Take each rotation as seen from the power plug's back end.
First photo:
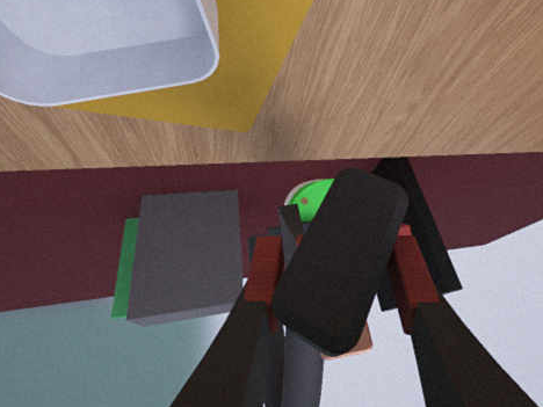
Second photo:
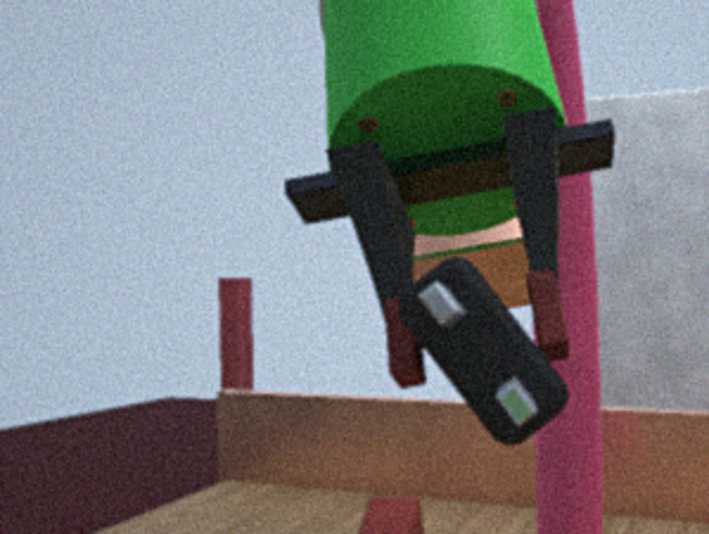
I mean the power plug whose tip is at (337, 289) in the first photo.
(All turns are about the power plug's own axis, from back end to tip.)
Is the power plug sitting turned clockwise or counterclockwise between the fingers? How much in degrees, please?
clockwise, 27°
